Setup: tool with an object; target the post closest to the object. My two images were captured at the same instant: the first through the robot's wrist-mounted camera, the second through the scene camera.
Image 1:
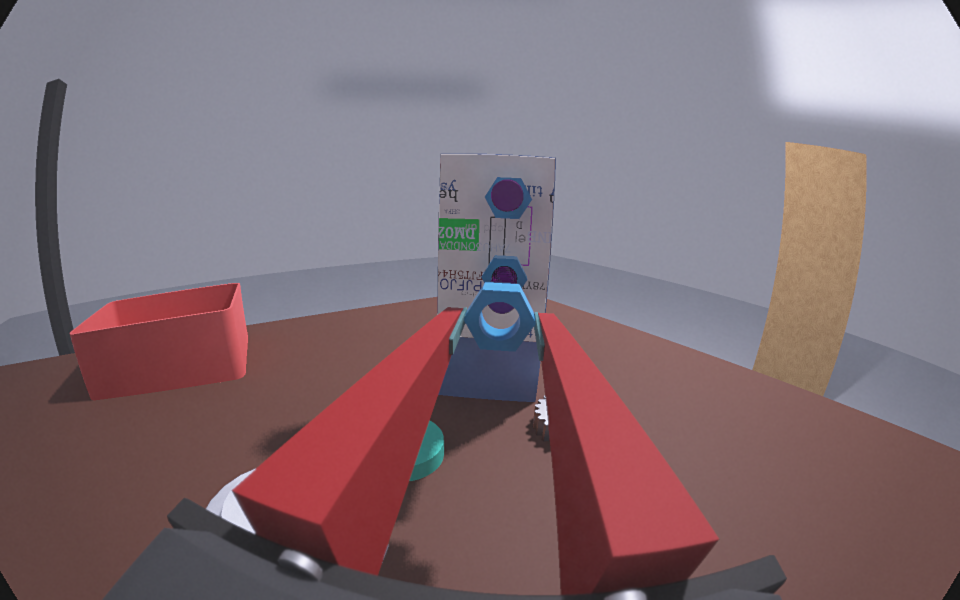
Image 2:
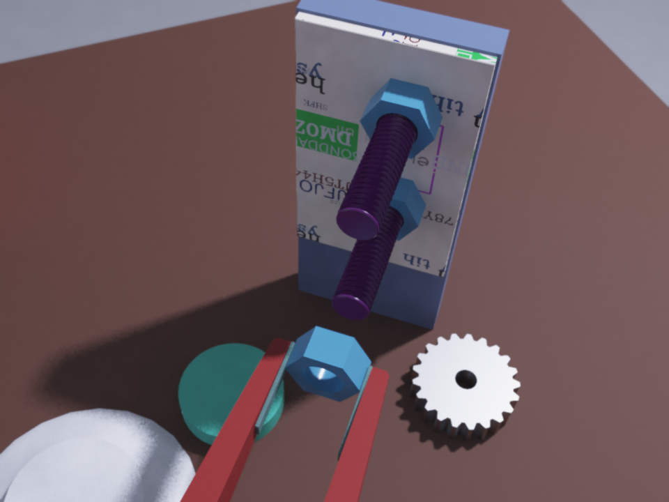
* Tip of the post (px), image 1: [501, 299]
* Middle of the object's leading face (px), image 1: [500, 311]
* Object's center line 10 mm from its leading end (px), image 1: [499, 318]
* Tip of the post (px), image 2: [349, 308]
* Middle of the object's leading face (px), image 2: [334, 349]
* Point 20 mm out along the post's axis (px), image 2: [333, 350]
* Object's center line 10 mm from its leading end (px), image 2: [325, 371]
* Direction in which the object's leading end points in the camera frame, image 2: [0.32, -0.74, 0.60]
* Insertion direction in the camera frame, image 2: [0.32, -0.74, 0.60]
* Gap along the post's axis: 19.6 mm
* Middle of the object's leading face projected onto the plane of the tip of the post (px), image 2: [350, 308]
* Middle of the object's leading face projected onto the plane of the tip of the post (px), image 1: [502, 299]
